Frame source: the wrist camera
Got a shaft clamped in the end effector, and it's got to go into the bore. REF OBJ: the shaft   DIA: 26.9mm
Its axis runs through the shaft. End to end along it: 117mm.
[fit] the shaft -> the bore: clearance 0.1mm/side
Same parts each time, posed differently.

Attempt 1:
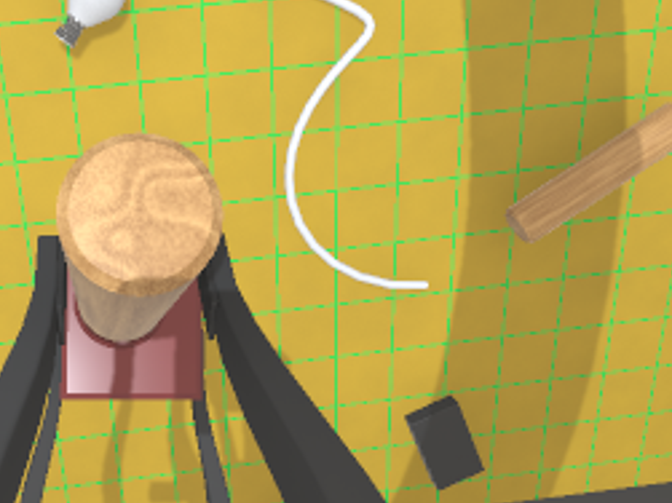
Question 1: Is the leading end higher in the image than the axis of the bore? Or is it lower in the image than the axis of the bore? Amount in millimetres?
0.0 mm
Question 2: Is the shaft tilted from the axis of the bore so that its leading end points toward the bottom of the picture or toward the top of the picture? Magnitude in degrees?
0°
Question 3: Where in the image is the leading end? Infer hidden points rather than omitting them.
[121, 298]
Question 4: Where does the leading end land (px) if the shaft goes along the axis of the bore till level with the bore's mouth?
[120, 302]
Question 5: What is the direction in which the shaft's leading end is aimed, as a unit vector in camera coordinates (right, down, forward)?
[-0.06, 0.14, 0.99]

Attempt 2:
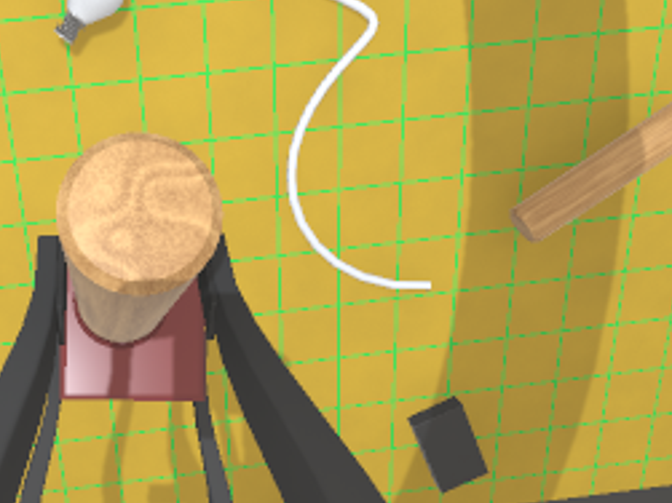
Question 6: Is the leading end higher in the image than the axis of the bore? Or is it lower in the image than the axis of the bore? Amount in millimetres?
0.0 mm
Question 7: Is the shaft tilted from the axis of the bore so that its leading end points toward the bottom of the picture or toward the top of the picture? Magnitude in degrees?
0°
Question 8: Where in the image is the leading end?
[121, 299]
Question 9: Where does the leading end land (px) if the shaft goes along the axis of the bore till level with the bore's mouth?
[121, 300]
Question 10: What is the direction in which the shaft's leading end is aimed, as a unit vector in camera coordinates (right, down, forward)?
[-0.06, 0.14, 0.99]

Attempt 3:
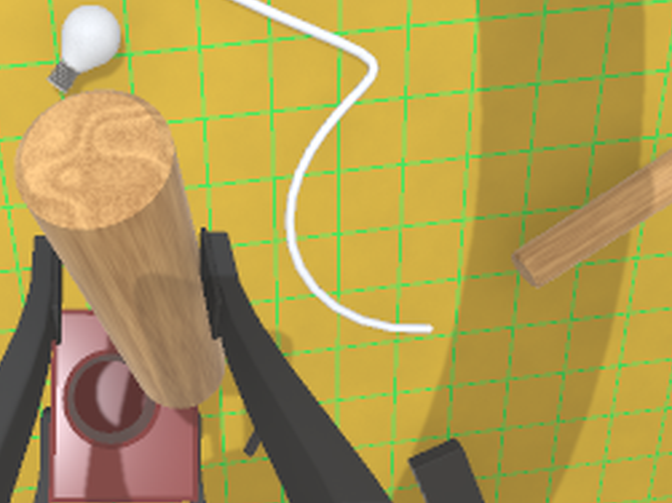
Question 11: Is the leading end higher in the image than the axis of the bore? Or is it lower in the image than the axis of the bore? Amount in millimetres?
higher, 9.7 mm
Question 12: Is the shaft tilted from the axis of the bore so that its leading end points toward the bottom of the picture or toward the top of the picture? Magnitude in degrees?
down, 16°
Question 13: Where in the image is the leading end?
[181, 366]
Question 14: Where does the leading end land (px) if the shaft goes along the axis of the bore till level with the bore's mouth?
[178, 366]
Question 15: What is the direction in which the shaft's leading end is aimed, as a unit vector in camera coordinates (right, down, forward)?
[0.17, 0.40, 0.90]

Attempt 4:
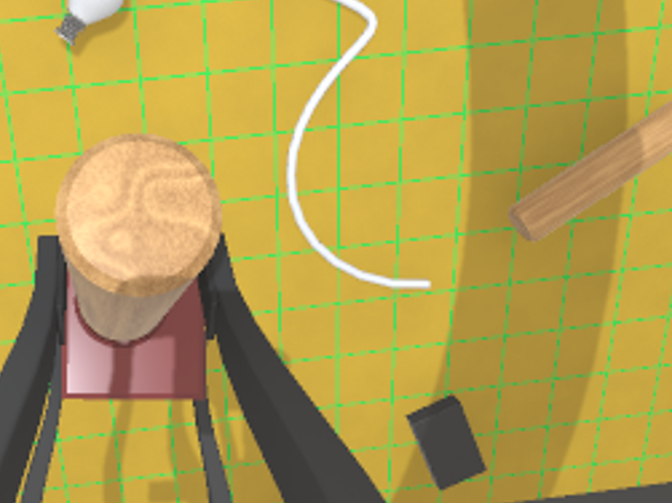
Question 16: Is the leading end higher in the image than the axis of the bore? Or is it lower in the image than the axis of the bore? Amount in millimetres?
higher, 0.1 mm
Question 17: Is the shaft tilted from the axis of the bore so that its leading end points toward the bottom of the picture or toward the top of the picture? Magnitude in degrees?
0°
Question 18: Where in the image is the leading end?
[122, 297]
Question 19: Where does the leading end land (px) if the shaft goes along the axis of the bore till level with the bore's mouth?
[121, 300]
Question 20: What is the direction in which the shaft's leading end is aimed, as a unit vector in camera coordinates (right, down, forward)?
[-0.05, 0.14, 0.99]
